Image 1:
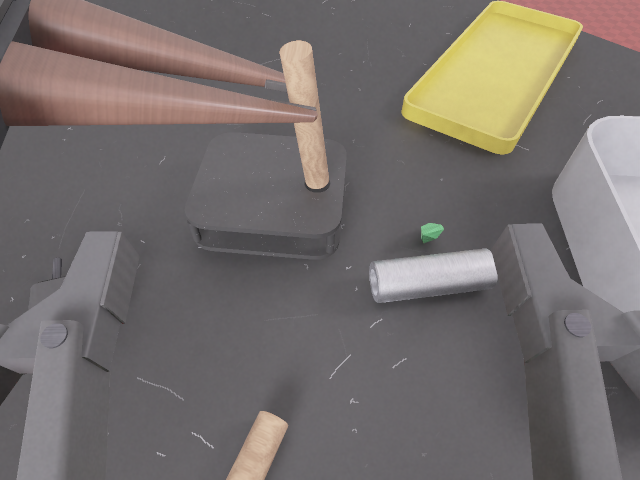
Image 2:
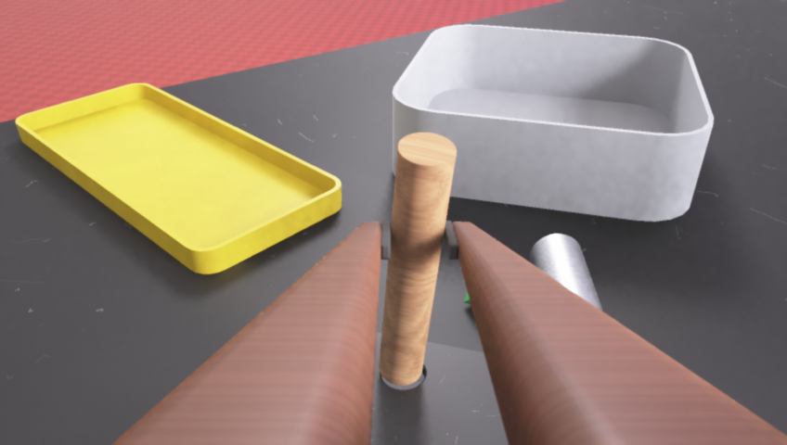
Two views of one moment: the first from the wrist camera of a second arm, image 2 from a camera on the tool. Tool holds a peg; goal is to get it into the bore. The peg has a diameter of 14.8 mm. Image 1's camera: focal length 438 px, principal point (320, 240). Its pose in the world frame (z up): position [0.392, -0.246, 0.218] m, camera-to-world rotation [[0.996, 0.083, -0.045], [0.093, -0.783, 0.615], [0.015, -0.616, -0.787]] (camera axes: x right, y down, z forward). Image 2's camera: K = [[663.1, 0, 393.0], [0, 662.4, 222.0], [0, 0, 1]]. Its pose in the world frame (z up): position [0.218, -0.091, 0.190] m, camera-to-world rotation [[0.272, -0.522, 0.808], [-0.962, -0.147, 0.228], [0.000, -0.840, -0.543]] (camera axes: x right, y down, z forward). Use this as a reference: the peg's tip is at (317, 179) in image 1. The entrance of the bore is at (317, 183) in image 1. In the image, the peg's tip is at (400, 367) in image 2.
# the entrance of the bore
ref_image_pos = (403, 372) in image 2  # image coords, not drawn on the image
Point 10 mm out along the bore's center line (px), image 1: (317, 171)
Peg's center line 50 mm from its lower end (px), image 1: (306, 117)
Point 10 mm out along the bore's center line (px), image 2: (403, 350)
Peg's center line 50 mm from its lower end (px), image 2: (413, 260)
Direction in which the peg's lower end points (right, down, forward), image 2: [-0.07, 0.76, 0.65]
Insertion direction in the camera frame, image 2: [0.00, 0.84, 0.54]
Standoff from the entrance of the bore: 2.2 mm
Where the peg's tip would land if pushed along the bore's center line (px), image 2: (400, 371)
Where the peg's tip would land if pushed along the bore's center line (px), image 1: (317, 182)

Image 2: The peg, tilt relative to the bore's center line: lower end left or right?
Left

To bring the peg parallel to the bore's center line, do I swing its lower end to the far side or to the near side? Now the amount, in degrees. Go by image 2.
Near side, 8°
